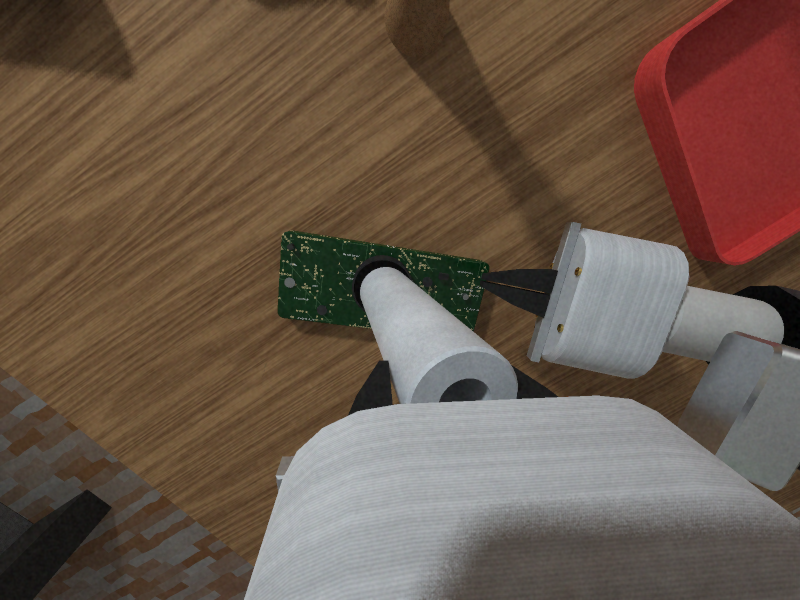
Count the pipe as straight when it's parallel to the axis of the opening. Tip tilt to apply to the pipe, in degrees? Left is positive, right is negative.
-8°

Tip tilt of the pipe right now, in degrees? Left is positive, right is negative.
+8°

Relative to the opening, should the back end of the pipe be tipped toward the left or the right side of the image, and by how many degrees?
Toward the left side, 8 degrees

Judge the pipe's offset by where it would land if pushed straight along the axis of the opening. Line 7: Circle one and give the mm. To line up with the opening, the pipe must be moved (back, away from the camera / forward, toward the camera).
Forward, toward the camera, 1.2 mm

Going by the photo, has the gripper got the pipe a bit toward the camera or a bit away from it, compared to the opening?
A bit away from the camera, 1.2 mm.

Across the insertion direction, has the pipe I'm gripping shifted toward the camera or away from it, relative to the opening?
It has shifted away from the camera.

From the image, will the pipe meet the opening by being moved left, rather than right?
Yes

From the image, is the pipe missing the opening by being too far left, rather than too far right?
No
